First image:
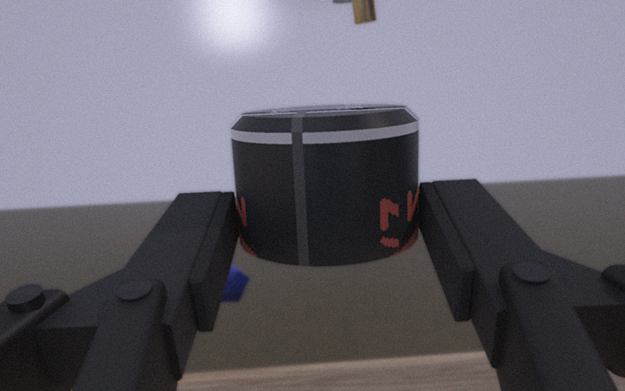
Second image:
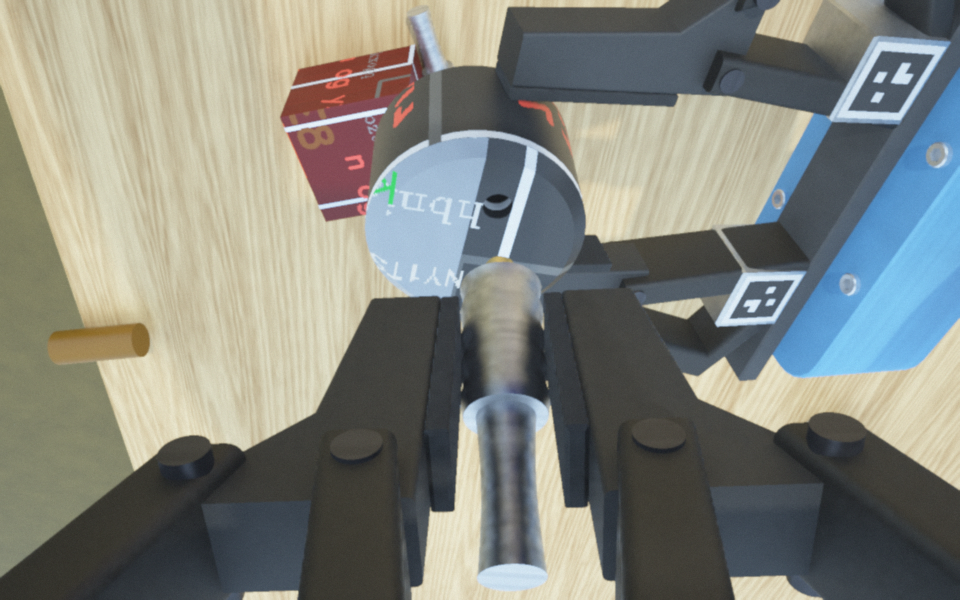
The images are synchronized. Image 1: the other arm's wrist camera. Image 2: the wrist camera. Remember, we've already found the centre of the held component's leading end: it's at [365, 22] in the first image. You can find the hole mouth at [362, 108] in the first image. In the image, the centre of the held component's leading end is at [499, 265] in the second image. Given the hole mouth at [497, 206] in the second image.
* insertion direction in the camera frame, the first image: [0.05, 0.97, 0.23]
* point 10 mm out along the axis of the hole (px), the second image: [501, 245]
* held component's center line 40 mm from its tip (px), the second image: [510, 525]
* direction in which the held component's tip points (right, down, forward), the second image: [-0.01, -0.76, 0.65]
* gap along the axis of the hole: 16.2 mm
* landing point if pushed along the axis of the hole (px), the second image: [494, 200]
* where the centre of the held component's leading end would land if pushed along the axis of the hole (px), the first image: [367, 108]

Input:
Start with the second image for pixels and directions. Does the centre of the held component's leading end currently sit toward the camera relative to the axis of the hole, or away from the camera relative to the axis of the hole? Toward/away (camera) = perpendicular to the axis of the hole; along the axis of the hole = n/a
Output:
toward

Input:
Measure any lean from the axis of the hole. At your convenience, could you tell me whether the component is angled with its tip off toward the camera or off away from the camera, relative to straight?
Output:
Toward

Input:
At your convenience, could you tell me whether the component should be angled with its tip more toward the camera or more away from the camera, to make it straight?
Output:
Away

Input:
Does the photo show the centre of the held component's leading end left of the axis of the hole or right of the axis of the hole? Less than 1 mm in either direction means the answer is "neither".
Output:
neither

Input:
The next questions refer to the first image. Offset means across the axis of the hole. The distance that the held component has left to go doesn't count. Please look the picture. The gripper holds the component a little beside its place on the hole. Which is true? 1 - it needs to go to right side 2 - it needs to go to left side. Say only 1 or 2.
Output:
2
